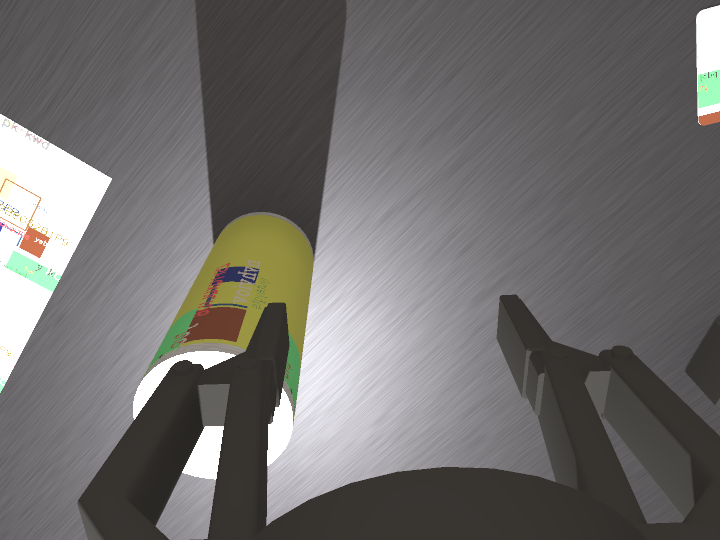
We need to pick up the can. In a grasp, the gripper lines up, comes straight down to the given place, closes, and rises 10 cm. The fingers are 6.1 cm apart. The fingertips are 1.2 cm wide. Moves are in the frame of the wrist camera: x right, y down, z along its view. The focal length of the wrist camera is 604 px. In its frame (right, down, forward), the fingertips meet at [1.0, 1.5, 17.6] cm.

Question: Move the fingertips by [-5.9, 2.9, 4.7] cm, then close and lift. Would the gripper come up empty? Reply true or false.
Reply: false
